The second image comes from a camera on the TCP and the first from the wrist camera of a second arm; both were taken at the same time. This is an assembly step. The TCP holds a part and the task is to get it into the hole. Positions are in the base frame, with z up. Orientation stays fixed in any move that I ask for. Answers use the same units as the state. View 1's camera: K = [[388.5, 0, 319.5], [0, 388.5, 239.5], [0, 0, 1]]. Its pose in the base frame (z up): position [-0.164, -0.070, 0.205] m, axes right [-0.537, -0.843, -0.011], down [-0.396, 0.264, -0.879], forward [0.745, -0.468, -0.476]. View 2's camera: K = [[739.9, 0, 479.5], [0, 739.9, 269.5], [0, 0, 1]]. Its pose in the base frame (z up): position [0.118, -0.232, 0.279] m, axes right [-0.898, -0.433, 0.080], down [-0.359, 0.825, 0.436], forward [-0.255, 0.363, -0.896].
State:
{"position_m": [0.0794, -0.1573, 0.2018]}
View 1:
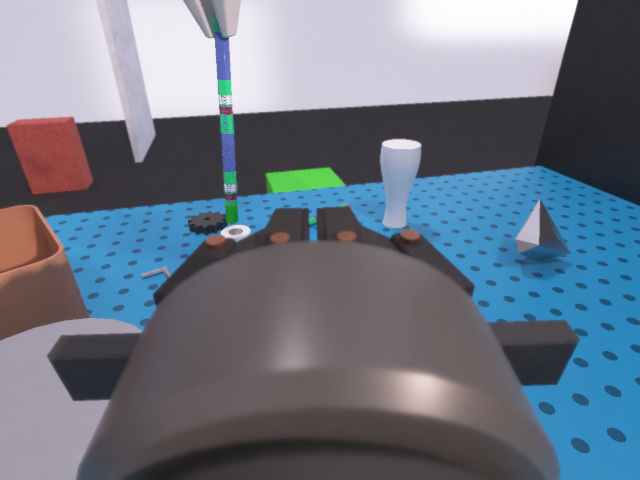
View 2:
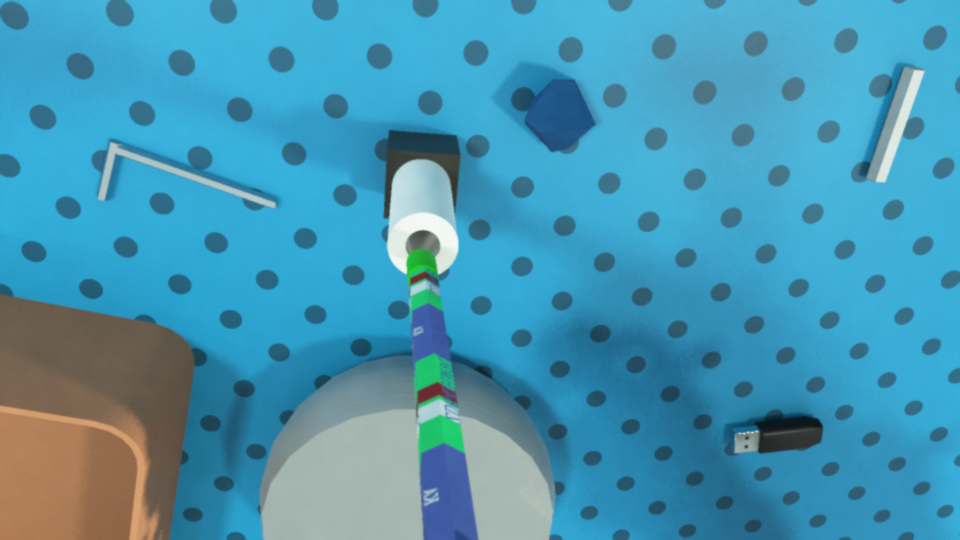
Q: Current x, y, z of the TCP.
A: [0.0794, -0.1573, 0.2018]
